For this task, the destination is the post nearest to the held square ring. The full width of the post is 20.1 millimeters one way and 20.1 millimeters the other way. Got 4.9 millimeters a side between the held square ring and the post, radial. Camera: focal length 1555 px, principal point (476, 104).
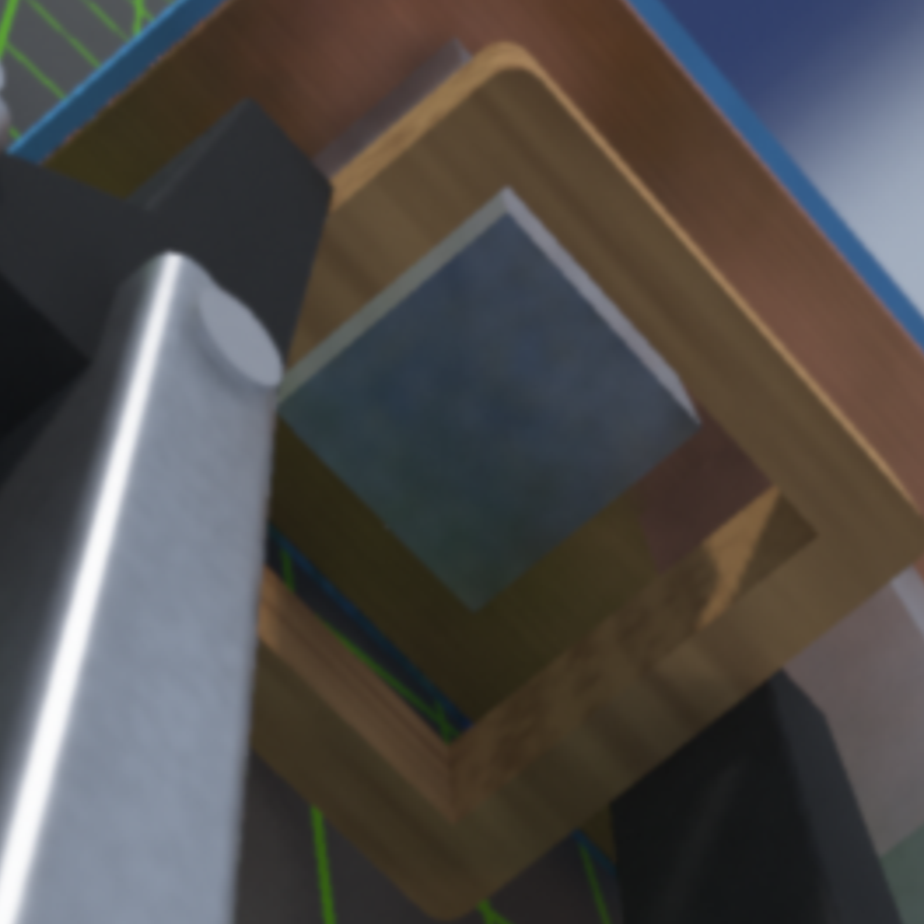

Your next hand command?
It's lined up and straight, so push it straight on.
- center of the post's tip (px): (490, 418)
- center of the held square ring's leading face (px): (471, 462)
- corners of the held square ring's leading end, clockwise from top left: (21, 442), (506, 27), (900, 480), (439, 845)
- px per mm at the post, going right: 15.2
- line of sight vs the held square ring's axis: 26°
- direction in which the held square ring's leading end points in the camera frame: [-0.06, -0.22, 0.97]
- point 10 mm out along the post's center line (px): (502, 488)

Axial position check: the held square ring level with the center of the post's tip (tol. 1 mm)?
yes
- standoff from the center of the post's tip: 0.3 mm
